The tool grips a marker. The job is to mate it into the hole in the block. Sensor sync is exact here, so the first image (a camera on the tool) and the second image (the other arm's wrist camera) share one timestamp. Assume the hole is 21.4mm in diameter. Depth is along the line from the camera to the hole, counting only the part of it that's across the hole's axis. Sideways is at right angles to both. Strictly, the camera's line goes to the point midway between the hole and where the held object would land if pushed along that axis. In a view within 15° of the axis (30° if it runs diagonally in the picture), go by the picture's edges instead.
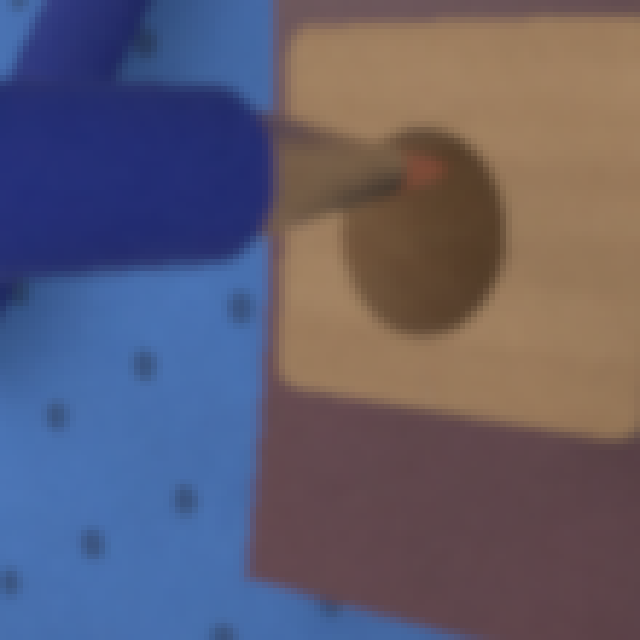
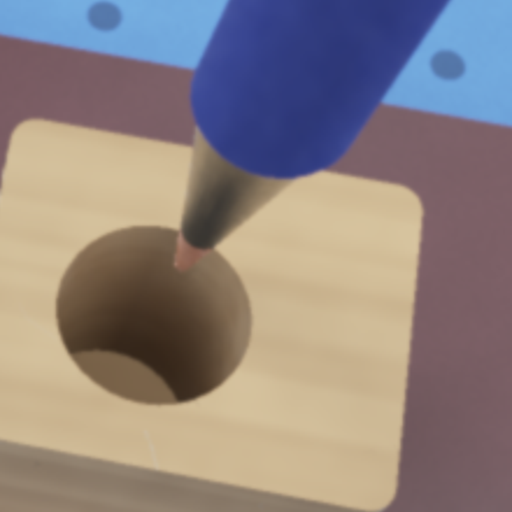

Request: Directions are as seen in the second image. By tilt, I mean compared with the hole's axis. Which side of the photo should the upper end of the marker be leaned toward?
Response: The left.
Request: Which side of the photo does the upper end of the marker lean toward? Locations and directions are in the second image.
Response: The right.
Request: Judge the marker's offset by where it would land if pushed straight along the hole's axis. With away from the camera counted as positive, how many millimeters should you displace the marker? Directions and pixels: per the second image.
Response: -6.7 mm
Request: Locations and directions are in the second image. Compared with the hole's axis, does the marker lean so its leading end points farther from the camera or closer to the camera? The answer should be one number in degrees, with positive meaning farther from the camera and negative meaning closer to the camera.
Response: 0.8
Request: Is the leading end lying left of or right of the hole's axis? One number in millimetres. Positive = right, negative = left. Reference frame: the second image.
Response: 0.5
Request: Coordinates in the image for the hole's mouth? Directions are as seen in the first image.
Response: (421, 231)
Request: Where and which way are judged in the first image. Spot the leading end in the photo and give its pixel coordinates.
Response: (439, 169)
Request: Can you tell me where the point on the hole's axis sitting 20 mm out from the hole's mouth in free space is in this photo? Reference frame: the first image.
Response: (300, 234)
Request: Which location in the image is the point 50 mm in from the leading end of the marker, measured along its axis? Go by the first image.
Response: (106, 177)
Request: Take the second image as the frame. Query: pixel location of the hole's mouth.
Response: (153, 313)
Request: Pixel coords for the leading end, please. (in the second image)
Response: (182, 264)
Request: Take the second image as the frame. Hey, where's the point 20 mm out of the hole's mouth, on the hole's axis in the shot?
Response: (191, 232)
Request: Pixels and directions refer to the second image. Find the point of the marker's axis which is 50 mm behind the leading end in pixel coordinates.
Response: (317, 28)
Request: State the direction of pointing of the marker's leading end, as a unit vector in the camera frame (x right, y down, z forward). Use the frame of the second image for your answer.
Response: [-0.03, 0.33, 0.94]
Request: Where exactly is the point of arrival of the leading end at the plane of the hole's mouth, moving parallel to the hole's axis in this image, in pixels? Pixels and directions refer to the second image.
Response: (181, 265)
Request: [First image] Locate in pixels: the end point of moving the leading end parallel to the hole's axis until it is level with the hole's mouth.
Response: (440, 169)
